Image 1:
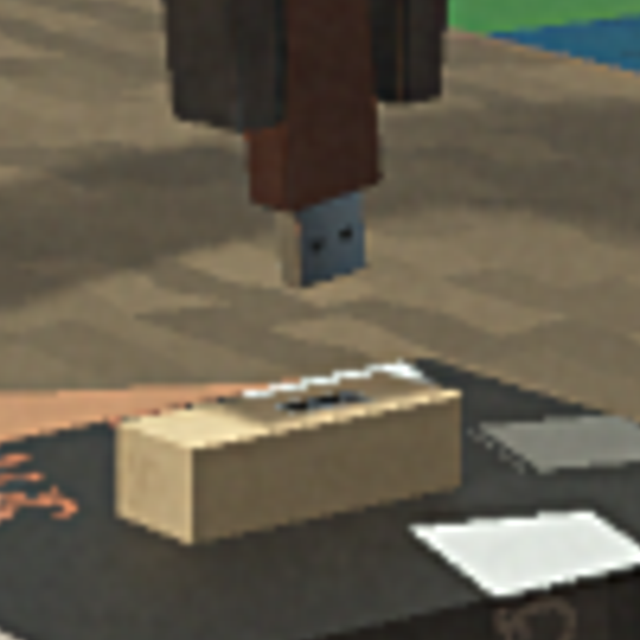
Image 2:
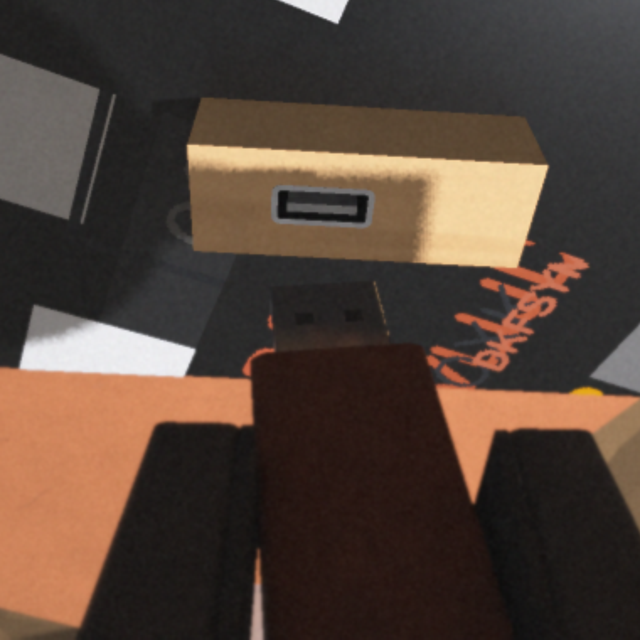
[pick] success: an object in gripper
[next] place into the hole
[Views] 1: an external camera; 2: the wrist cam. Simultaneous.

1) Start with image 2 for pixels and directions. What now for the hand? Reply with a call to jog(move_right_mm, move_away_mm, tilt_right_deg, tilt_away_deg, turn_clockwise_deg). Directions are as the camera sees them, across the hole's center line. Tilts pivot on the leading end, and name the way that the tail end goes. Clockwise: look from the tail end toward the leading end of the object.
jog(0.0, 0.0, -7, 0, 2)
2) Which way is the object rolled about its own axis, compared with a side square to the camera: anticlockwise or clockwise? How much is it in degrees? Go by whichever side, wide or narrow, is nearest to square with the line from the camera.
clockwise, 9°
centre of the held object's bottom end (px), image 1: (324, 276)
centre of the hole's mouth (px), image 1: (323, 402)
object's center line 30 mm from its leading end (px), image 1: (305, 67)
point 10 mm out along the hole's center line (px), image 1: (324, 333)
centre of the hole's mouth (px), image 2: (322, 206)
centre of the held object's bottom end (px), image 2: (322, 296)
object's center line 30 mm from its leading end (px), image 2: (365, 543)
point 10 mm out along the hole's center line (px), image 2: (322, 252)
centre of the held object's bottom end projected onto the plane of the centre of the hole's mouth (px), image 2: (322, 206)
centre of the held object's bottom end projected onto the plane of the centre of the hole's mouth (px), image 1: (323, 402)
